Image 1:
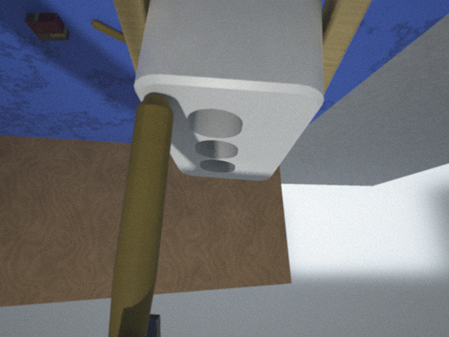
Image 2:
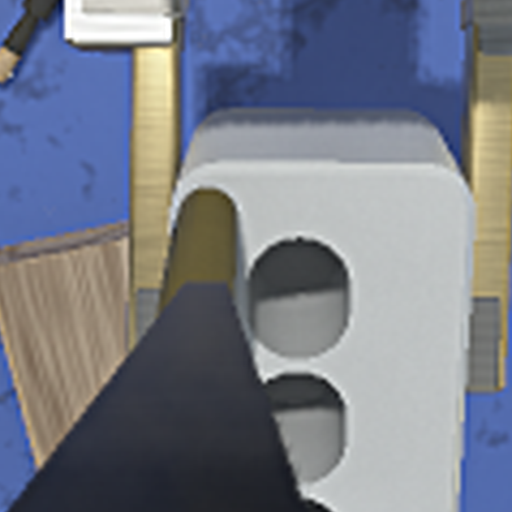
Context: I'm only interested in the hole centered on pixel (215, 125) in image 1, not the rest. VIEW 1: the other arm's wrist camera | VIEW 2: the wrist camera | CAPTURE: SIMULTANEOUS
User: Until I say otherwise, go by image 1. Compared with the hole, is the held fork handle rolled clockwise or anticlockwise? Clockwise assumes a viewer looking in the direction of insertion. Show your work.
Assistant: Across its leading end, its midline runs from [145, 99] to [167, 103]
Matched to the hole, that would run from [145, 100] to [167, 101]
So it's rolled about 19° clockwise
Answer: clockwise
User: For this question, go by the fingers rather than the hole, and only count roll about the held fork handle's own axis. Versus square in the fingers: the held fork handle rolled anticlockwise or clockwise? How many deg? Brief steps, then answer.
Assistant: Across its leading end, its midline runs from [145, 99] to [167, 103]
Square in the fingers, that would run from [145, 100] to [167, 101]
So it's rolled about 19° clockwise
Answer: 19° clockwise
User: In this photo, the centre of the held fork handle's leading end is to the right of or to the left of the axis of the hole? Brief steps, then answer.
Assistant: Leading end at [156, 101], hole at [215, 125]
Gap along the axis ≈ 0.6 mm
Pushed straight in, it lands at [156, 99]
Its miss has a component of 60.7 px to the left
Scale that way ≈ 3.59 px/mm
Offset = 60.7 / 3.59 = 16.9 mm
Answer: left
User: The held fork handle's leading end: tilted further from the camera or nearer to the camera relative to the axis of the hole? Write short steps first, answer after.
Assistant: If it were straight, the held fork handle would be seen about 63° from end-on
It's seen about 65° from end-on
Its back end leans 65 - 63 = 2° further from the camera, so its leading end points nearer to the camera
Answer: nearer
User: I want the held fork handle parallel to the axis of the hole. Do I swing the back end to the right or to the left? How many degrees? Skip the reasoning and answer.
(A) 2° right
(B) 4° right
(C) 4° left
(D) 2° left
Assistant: D
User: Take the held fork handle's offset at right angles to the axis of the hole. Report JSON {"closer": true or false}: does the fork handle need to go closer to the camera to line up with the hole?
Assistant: {"closer": false}
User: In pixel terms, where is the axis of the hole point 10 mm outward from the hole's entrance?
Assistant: [212, 156]
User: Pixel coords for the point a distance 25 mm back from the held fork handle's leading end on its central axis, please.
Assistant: [144, 197]
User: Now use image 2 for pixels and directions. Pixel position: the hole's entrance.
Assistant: [298, 299]
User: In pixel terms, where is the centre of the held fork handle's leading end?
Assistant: [205, 219]
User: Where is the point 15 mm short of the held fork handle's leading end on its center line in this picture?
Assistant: [201, 251]
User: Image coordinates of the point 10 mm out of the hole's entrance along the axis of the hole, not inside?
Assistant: [299, 320]
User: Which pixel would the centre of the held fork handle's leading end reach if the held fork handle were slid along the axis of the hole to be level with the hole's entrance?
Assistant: [205, 218]
